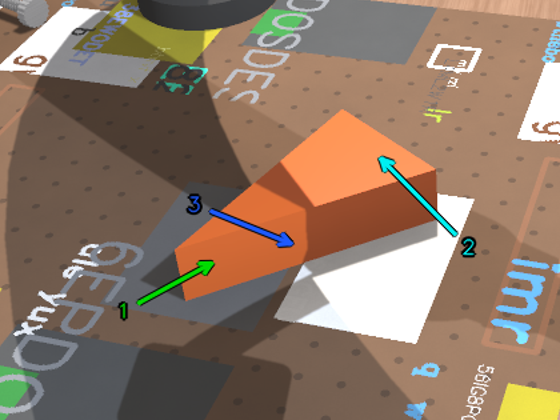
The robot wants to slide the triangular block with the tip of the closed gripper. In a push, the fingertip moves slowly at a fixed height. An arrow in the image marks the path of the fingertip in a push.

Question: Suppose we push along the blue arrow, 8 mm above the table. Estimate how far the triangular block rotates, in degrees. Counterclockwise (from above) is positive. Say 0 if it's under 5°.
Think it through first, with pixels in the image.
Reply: The push goes from [211, 211] to [290, 243].
In the image, it goes mostly right.
The center of mass is at [324, 197]. Projected to the push's height, it's at [325, 209].
The push's line passes below the center of mass.
Pushing right, below the center of mass, turns it counterclockwise.
Answer: 38
